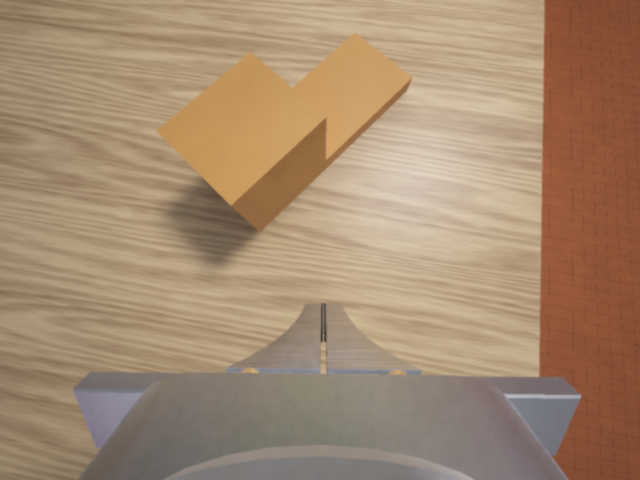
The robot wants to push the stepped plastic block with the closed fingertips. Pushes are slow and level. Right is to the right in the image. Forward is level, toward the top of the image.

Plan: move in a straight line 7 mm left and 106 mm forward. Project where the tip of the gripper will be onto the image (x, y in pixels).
(309, 90)

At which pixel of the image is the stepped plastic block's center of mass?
(278, 139)

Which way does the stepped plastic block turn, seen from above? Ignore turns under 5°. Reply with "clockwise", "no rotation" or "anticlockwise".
anticlockwise
